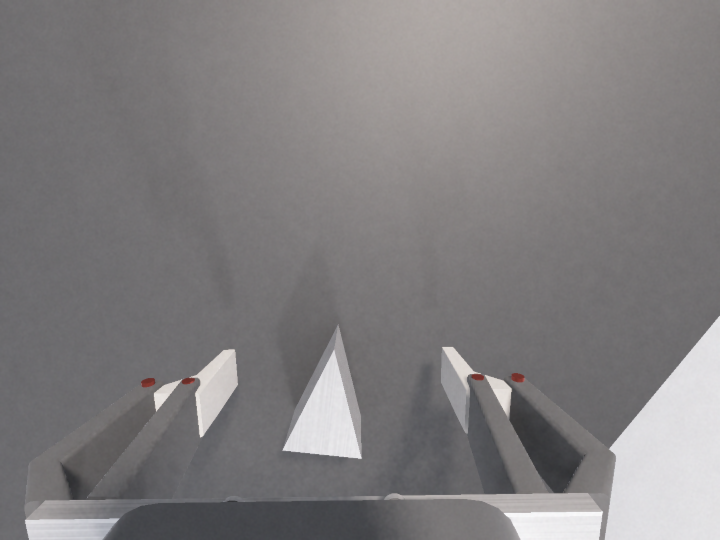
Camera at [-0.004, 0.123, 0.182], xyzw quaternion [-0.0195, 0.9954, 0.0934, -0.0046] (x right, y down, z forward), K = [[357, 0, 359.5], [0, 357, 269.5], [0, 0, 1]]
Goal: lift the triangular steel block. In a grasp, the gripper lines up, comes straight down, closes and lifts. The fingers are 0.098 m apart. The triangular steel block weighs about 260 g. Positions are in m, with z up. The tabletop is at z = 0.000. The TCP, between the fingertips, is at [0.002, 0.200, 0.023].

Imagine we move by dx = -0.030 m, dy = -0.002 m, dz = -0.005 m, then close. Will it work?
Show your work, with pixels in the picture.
Open fingertips: [300, 360] and [499, 358]
Their height above the table: 0.018 m
Way in: clear.
The fingers overlap it by 0.016 m from their tips.
Width at the pads: 0.017 m
Once gripped, the pads press on it about 20° from head-on.
Weight: about 260 g
Center of mass: [328, 400], 0.022 m horizontally from the middle of where it's gripped
The pads can hold that.
Answer: Yes.

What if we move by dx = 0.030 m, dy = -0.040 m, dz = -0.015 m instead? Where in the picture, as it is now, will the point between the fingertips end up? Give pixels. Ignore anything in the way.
[282, 276]

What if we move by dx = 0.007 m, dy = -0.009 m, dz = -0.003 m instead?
[325, 345]
